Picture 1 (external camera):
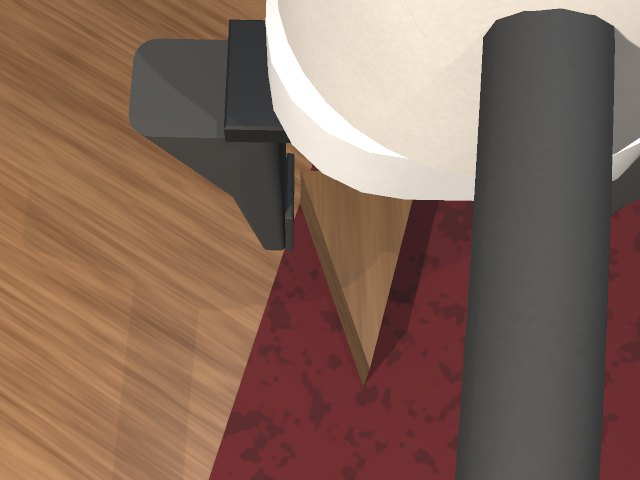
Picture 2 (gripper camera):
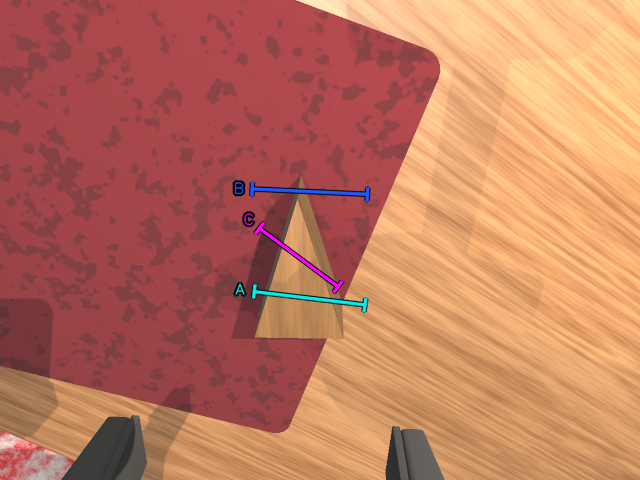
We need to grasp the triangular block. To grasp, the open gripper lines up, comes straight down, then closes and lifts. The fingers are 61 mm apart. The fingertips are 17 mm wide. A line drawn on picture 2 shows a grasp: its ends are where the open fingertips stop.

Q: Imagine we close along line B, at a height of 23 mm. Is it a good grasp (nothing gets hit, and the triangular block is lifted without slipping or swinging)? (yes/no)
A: yes

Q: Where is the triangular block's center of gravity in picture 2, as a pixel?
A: [300, 278]
